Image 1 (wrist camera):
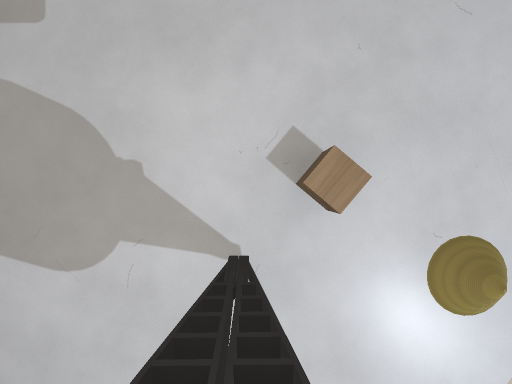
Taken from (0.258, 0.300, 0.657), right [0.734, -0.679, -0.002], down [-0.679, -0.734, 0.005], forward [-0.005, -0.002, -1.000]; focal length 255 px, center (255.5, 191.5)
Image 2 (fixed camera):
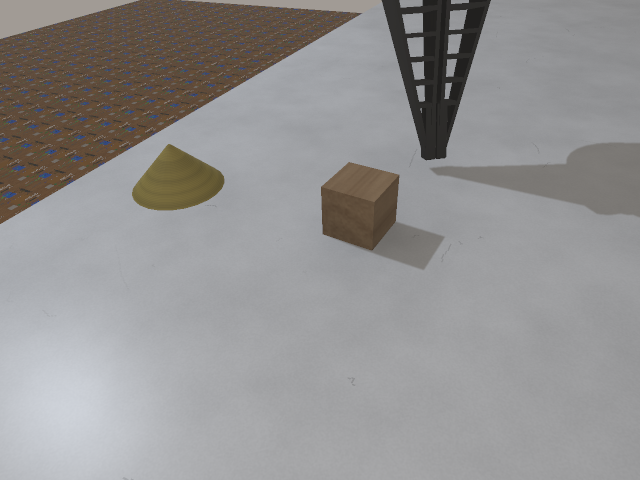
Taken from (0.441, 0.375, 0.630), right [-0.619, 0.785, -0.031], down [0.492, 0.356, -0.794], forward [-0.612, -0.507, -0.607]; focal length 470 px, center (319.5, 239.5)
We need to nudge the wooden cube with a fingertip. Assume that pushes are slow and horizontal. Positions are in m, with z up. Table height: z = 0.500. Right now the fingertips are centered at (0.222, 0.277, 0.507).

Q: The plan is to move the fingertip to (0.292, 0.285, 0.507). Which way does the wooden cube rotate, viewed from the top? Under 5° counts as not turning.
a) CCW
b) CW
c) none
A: b

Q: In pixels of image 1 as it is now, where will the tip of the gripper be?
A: (316, 170)

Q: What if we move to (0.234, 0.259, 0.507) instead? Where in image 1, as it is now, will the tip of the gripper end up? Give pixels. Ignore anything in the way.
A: (274, 269)

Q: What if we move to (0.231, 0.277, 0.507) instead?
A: (250, 250)
